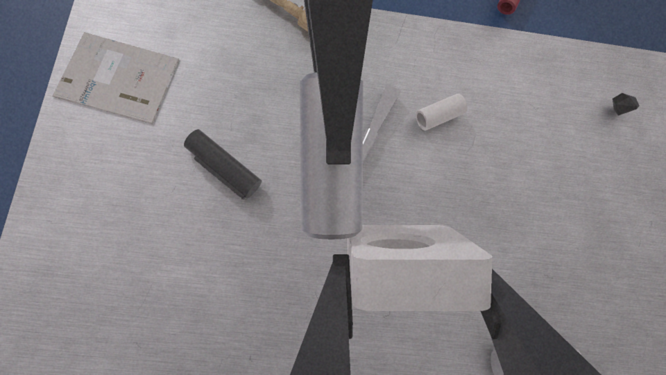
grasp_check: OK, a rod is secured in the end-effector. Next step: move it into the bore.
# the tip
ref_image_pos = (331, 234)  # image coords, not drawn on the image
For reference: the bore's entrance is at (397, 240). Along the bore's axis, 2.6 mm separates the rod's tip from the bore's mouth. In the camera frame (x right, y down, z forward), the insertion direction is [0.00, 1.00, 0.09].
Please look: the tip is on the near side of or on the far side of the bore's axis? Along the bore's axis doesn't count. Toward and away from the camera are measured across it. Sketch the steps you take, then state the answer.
Tip at (331, 234), bore at (397, 240)
Gap along the axis ≈ 2.6 mm
Pushed straight in, it lands at (331, 241)
Its miss has a component of 1.9 px to the near side
Scale that way ≈ 0.6 px/mm
Offset = 1.9 / 0.6 = 3.2 mm
Answer: Near side
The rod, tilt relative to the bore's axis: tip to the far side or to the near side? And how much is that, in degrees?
0°
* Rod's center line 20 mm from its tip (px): (331, 178)
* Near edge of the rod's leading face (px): (329, 239)
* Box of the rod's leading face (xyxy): [306, 229, 356, 239]
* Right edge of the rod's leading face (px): (356, 234)
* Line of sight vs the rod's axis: 79°
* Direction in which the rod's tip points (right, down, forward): [0.00, 1.00, 0.09]
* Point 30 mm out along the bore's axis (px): (398, 157)
